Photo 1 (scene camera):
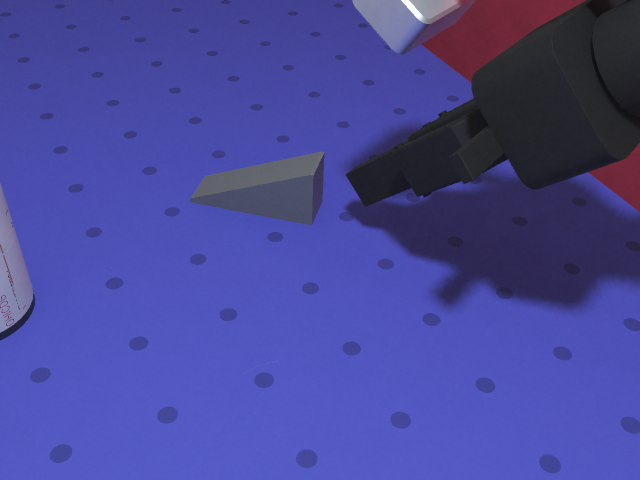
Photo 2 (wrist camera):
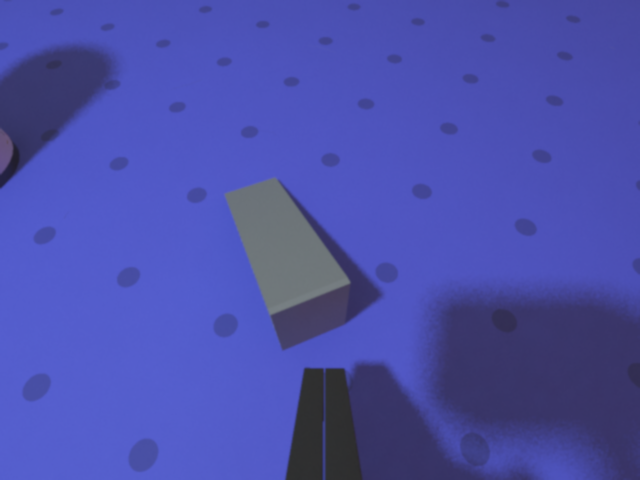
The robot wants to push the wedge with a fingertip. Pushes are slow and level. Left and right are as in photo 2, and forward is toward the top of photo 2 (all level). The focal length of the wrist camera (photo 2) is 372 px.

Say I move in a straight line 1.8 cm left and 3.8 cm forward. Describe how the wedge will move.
It slides, and turns clockwise by about 15° (seen from above).
